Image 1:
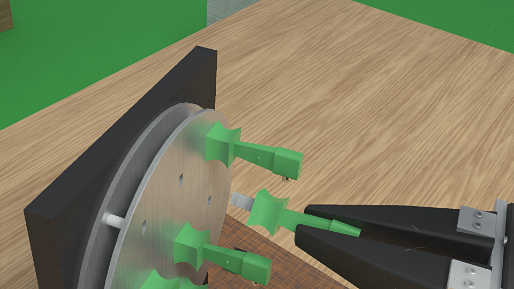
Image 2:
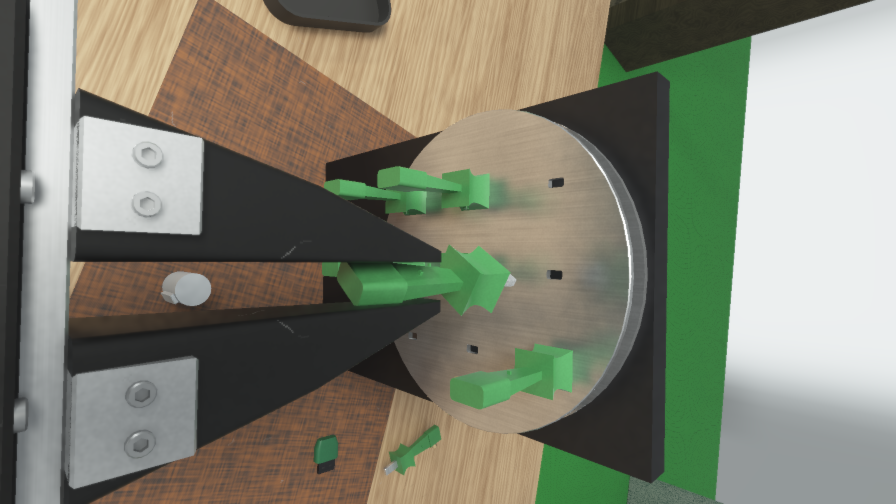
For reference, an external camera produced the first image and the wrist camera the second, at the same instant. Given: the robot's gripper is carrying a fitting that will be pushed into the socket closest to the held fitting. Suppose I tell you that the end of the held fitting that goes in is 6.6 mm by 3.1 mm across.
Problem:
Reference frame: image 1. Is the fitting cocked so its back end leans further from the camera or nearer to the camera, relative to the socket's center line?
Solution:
further

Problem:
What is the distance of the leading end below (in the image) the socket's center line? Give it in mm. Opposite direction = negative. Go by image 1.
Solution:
+0.5

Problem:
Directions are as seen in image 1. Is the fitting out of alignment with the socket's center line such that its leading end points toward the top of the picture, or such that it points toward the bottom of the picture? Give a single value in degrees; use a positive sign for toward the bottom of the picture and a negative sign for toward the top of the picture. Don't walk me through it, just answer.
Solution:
-3.4

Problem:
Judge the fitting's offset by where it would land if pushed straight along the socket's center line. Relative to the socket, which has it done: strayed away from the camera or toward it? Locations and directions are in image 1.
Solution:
away

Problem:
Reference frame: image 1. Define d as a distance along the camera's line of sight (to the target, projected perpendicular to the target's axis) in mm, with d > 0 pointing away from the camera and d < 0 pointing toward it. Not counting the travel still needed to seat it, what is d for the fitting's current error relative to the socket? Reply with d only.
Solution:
1.7

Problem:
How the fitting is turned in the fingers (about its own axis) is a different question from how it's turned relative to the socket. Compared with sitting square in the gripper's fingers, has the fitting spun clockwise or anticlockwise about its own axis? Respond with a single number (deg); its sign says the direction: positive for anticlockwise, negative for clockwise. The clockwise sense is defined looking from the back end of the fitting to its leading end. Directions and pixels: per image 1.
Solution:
-30.4

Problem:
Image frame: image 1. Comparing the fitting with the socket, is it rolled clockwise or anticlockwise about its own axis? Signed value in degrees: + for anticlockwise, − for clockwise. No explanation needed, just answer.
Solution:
-30.4
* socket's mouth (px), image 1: (180, 180)
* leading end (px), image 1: (232, 197)
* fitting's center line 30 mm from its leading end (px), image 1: (287, 218)
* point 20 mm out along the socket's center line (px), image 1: (216, 191)
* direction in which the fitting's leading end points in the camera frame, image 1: [-0.92, -0.33, 0.20]
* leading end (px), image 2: (509, 278)
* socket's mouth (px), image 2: (554, 274)
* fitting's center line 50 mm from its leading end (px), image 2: (396, 280)
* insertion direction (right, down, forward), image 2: [0.71, 0.02, 0.70]
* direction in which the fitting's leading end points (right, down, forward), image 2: [0.77, 0.02, 0.64]
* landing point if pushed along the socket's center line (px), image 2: (551, 276)
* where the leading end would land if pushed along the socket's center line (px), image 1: (181, 181)

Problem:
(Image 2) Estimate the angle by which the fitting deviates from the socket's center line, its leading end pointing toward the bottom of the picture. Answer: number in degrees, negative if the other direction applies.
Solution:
+0.4
